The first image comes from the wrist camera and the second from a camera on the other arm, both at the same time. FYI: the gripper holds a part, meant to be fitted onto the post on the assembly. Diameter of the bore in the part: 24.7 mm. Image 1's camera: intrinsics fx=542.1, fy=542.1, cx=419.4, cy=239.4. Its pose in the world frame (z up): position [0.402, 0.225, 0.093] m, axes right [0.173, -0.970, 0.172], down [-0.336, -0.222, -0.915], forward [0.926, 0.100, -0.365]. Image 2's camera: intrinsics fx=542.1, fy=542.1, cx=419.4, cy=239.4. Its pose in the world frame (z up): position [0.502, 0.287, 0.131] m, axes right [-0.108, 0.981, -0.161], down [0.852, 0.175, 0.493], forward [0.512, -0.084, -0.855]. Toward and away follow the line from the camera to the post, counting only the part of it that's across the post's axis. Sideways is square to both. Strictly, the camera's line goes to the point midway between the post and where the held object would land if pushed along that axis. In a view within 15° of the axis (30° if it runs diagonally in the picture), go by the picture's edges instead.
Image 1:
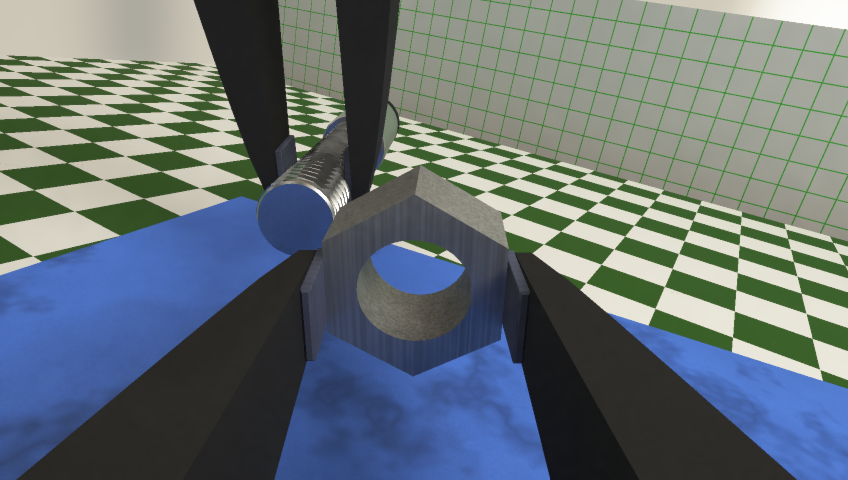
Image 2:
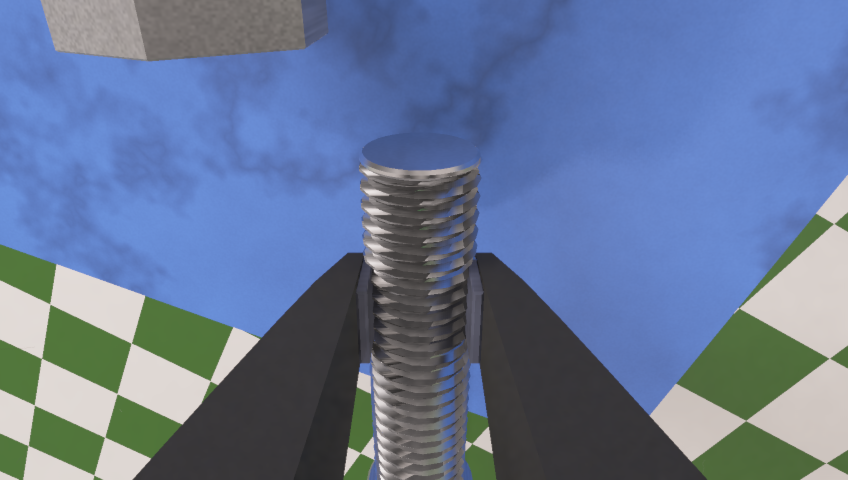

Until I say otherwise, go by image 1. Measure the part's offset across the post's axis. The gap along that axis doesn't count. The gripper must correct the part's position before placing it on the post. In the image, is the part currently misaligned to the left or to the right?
To the right
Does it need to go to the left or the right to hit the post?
left
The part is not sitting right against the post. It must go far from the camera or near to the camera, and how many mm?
Far from the camera, by 16 mm.
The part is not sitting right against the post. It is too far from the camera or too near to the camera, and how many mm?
Too near to the camera, by 16 mm.
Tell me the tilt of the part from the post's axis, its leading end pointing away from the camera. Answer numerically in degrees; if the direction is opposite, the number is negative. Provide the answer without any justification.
-1
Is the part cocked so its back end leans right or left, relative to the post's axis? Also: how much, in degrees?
right, 1°
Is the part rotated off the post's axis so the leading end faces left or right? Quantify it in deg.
left, 1°
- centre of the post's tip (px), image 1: (295, 220)
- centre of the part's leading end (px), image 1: (419, 251)
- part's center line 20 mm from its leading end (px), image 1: (414, 291)
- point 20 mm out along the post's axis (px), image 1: (273, 248)
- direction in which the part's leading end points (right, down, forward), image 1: [0.05, -0.42, 0.91]
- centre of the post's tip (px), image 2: (419, 149)
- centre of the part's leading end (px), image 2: (206, 42)
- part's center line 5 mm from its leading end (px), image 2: (201, 10)
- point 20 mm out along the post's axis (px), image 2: (419, 37)
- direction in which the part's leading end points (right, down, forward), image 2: [0.01, 0.89, 0.45]
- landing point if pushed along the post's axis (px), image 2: (225, 150)
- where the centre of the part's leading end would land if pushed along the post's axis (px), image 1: (423, 223)
